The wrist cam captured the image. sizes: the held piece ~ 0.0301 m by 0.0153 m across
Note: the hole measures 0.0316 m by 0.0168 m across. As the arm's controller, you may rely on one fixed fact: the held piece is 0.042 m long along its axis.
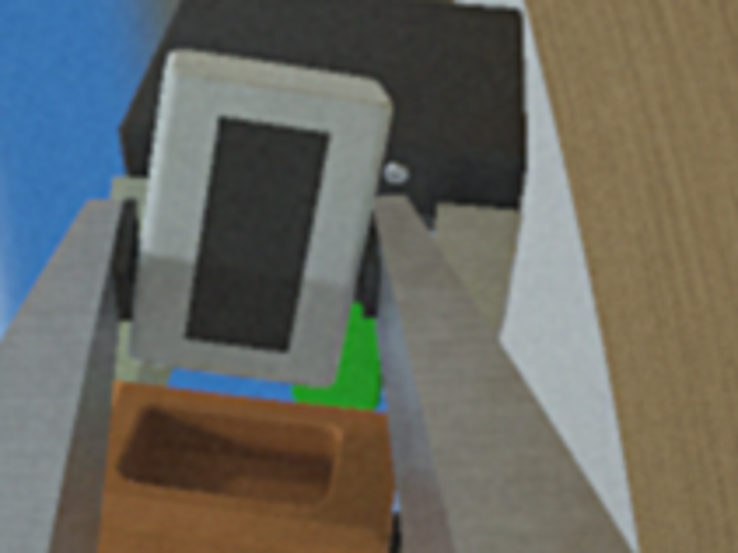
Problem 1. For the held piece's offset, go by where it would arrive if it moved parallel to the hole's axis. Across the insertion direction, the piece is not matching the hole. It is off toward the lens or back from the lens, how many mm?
Back from the lens, 5.9 mm.
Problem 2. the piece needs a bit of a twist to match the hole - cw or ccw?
cw
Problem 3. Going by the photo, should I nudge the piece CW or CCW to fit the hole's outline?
Nudge it 11° CW.
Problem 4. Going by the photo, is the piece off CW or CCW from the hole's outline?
It's off 11° CCW.
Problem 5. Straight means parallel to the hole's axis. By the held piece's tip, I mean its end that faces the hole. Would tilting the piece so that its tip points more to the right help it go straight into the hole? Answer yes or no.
yes
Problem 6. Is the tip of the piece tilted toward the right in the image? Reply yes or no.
no
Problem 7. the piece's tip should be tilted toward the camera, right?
no
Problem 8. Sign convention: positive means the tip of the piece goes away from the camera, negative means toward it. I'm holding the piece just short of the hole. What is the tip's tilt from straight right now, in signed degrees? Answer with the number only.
-14
